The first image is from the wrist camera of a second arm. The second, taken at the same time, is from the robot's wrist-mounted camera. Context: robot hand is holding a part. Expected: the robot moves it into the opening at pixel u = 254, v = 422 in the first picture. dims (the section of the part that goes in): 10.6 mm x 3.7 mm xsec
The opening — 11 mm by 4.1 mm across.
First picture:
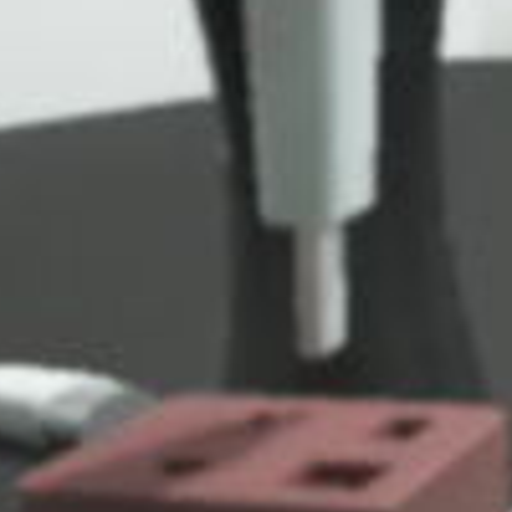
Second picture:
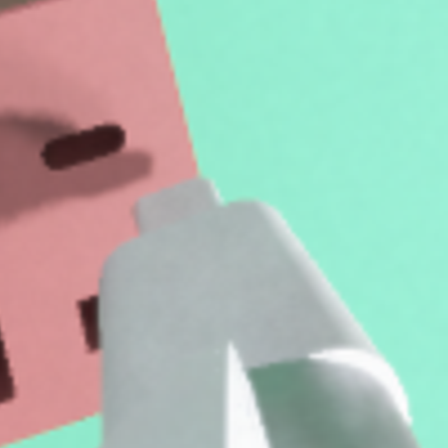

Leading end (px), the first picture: x=321, y=346
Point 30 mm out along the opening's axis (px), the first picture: x=236, y=209
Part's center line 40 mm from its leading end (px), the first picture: x=314, y=61
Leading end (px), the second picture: x=174, y=199
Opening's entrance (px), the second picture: x=84, y=146
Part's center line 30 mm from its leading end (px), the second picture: x=209, y=306
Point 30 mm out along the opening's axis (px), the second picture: x=103, y=221
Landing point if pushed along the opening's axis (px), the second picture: x=165, y=178
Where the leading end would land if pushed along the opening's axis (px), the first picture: x=326, y=407

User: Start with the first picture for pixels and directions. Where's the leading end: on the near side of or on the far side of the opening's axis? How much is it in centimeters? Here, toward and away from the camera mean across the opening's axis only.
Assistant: Far side, 0.49 cm

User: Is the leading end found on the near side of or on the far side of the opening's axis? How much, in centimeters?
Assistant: Far side, 0.49 cm

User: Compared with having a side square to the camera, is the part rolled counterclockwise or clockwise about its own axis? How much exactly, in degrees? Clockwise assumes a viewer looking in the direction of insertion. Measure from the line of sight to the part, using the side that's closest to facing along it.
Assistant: Hard to tell from this view: probably between 48° clockwise and 16° clockwise. A closer look or another angle would help.

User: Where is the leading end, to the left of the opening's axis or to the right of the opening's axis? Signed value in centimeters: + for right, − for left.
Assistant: 1.02

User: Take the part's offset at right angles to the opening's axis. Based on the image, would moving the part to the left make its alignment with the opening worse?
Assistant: No

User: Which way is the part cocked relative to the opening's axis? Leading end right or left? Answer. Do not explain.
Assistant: Left

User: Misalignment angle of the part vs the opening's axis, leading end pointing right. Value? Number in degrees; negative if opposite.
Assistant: -3

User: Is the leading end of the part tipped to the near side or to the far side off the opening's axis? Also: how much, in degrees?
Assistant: Far side, 3°

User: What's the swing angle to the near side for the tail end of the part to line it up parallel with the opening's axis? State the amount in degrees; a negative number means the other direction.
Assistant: -3

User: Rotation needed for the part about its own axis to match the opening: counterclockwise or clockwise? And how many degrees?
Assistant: Clockwise, 3°

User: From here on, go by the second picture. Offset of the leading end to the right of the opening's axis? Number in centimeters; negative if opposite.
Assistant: 0.83

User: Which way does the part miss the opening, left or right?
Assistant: right
